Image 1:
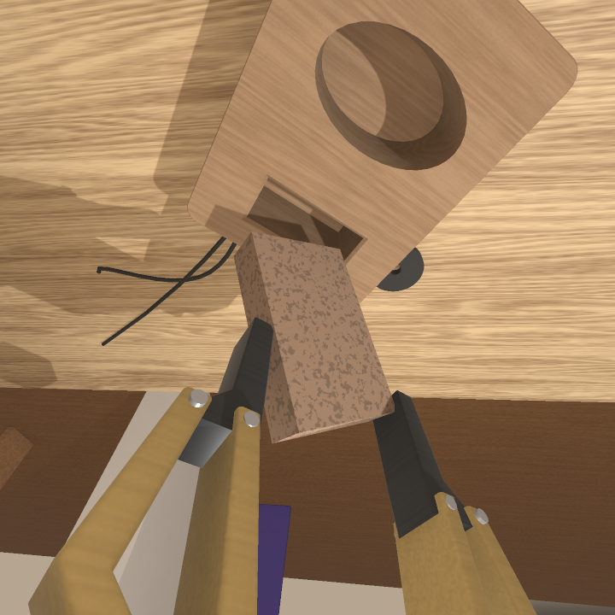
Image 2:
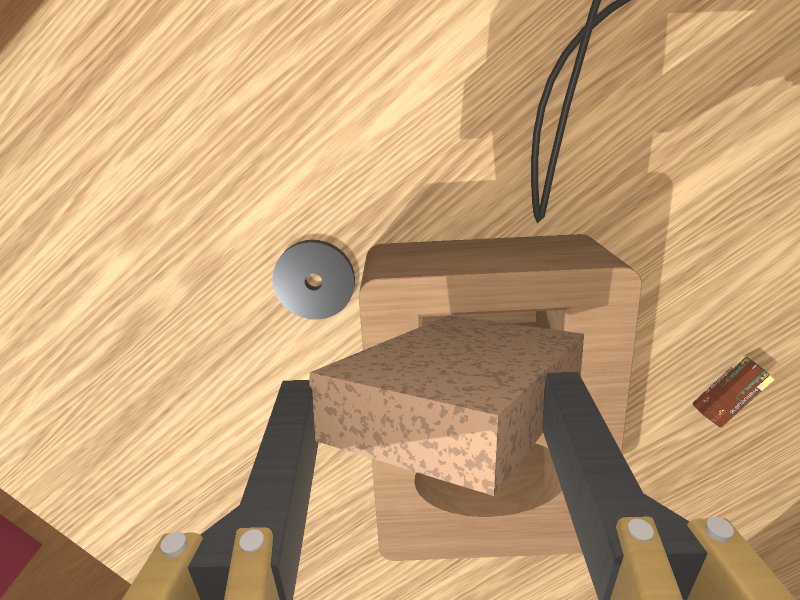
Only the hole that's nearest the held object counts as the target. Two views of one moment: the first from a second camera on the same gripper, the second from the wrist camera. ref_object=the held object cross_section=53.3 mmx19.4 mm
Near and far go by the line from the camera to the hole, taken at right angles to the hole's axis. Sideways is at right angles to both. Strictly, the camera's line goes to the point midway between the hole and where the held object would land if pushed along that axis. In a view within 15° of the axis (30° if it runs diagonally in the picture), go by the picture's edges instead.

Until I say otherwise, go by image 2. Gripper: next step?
Swing the held object's rear end 24° right and 23° away from the camera, pivoting on its tip. Move the held object 5.3 mm left and 4.8 mm away from the camera. Then guide it straight in.
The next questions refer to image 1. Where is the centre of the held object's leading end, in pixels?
(289, 252)
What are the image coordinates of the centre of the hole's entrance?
(305, 229)
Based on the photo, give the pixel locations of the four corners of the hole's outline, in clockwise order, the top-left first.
(267, 178), (363, 239), (336, 271), (245, 218)
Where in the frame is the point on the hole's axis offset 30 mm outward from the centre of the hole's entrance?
(299, 258)
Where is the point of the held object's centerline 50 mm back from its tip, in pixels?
(315, 343)
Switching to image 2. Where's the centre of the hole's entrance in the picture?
(493, 342)
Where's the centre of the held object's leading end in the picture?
(510, 348)
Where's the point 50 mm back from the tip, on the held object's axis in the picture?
(456, 385)
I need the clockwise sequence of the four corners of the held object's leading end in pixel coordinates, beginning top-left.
(448, 315), (584, 333), (579, 385), (447, 360)
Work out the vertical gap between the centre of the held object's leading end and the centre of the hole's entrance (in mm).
18.6 mm
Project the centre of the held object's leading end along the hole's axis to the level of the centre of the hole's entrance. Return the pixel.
(501, 328)
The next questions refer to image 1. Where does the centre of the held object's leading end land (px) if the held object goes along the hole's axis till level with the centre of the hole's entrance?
(293, 234)
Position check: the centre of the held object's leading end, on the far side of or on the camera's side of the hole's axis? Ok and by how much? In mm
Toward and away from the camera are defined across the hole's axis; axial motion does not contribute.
Far side, 4.9 mm
